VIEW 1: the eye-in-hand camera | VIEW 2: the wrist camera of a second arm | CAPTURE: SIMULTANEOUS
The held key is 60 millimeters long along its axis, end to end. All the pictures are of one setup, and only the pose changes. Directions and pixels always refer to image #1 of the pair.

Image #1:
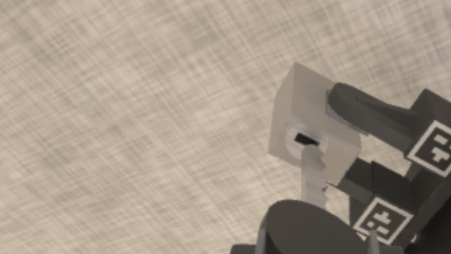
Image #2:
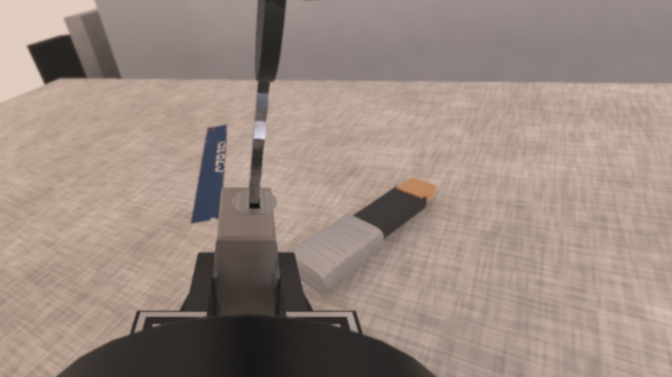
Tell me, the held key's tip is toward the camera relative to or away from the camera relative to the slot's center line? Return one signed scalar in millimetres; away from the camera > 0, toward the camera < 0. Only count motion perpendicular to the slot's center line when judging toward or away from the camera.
+1.5
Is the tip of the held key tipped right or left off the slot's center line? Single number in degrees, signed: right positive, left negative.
-1
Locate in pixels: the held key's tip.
(313,149)

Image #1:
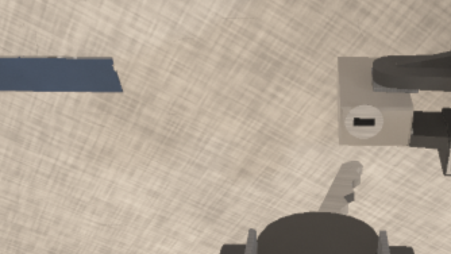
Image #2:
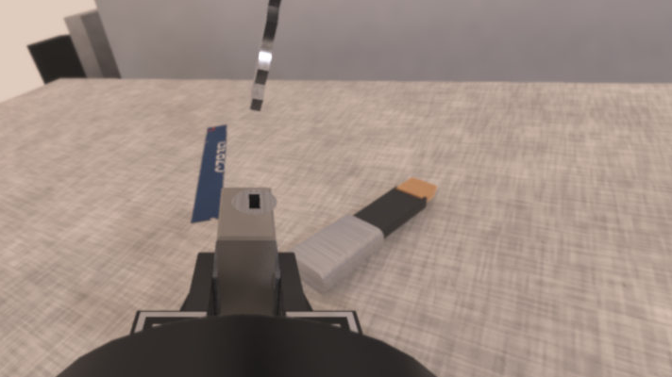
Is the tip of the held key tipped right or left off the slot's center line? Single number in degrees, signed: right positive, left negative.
+12
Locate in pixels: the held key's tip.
(355,165)

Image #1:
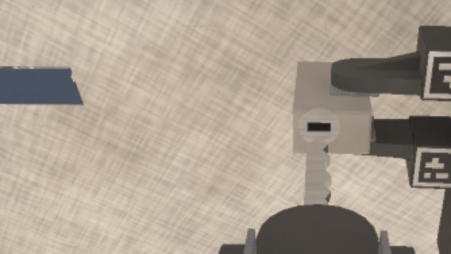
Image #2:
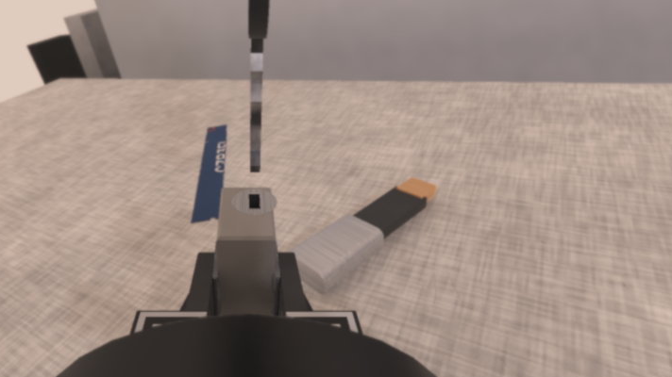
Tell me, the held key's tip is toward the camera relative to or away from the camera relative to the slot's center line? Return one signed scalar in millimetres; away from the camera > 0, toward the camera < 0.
0.0
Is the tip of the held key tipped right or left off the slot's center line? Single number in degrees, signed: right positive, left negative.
0
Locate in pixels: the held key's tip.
(318,143)

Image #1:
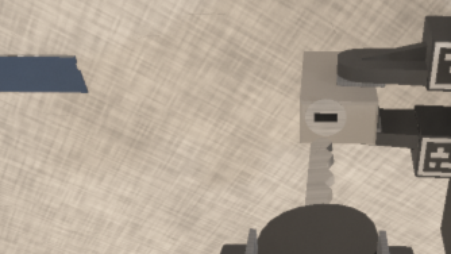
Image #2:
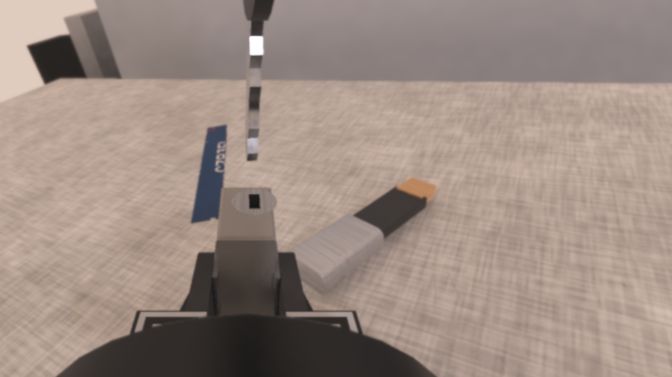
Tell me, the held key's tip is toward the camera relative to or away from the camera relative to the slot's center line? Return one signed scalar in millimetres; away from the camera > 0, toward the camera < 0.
+0.9
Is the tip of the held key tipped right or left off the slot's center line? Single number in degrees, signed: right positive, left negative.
+2
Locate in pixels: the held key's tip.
(323,141)

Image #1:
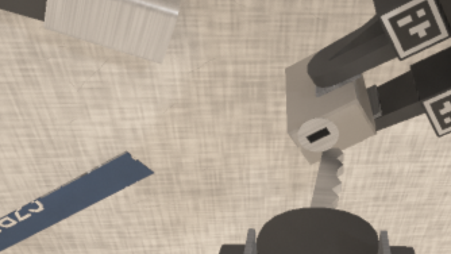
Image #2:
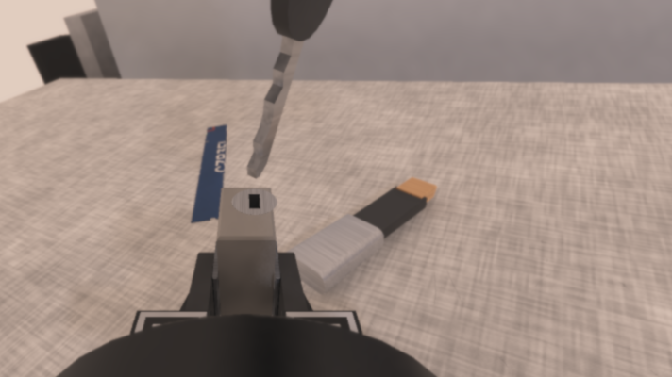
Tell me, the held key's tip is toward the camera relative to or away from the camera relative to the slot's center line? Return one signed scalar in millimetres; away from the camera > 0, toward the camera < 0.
-1.3
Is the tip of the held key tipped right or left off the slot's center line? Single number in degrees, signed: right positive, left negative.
+8
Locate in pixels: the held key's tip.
(334,152)
